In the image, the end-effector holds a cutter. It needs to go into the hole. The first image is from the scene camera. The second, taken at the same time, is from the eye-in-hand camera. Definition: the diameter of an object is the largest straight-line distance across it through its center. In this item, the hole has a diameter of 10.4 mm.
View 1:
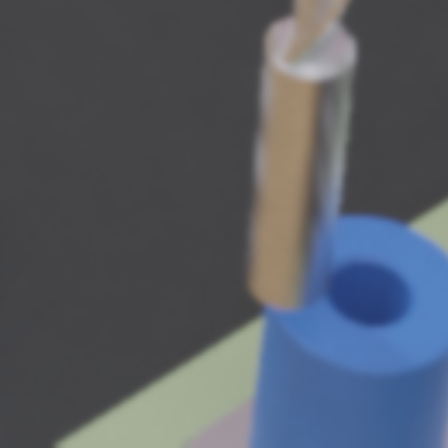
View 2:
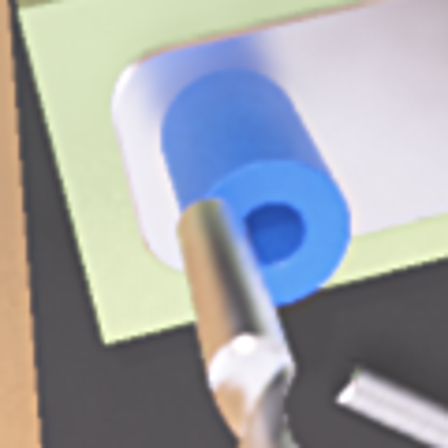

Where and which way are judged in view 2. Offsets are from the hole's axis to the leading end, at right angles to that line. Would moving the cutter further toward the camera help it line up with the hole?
No
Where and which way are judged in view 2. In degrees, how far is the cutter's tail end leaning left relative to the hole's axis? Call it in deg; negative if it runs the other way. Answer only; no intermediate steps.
1
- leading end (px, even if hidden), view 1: (286, 282)
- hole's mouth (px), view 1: (370, 290)
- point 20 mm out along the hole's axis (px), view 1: (388, 173)
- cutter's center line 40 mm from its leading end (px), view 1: (310, 39)
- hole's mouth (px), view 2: (272, 235)
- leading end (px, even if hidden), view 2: (209, 226)
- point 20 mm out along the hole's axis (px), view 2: (301, 303)
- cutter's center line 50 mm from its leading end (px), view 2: (267, 428)
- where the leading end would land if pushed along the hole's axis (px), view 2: (207, 218)
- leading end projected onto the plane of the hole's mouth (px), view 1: (285, 296)
